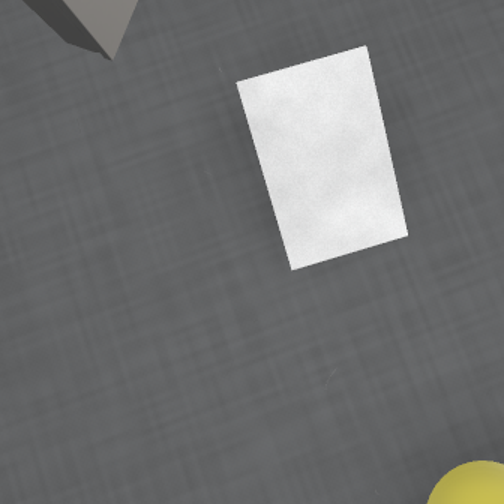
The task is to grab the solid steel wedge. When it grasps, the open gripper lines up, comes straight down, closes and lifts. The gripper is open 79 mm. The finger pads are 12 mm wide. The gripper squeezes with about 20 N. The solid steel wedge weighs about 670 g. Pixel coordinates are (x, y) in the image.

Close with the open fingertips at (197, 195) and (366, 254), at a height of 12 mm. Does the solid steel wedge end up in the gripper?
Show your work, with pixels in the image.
Way in: clear.
The fingers overlap it by 3 mm from their tips.
They meet a corner or a slope.
That's too steep for friction to hold.
Answer: No.
